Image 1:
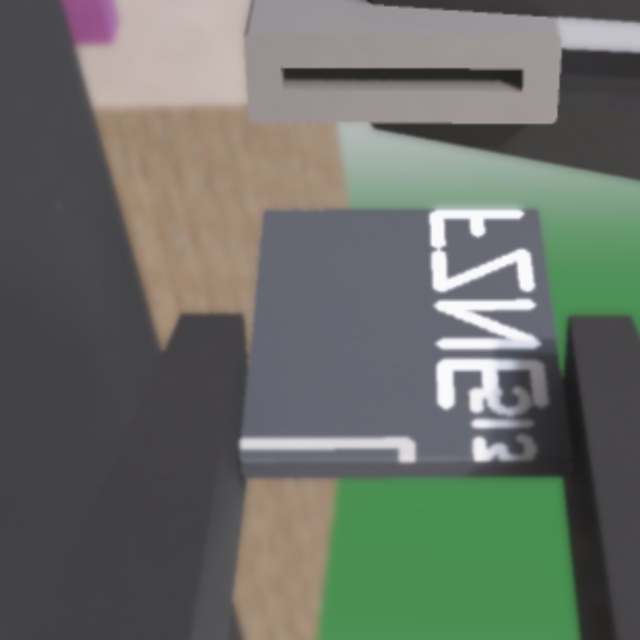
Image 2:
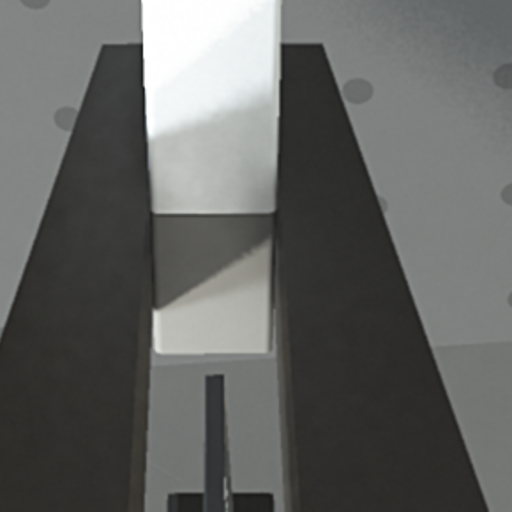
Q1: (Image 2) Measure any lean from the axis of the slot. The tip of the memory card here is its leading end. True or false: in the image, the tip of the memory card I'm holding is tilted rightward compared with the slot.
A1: False

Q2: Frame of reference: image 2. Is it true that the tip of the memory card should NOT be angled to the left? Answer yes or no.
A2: yes

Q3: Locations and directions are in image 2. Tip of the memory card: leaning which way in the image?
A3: Left
